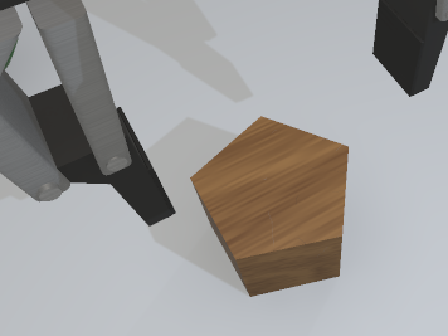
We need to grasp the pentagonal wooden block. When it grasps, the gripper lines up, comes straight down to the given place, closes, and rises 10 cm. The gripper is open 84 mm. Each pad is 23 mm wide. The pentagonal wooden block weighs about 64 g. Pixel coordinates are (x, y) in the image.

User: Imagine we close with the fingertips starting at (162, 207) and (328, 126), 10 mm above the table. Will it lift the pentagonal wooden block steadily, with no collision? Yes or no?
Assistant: No
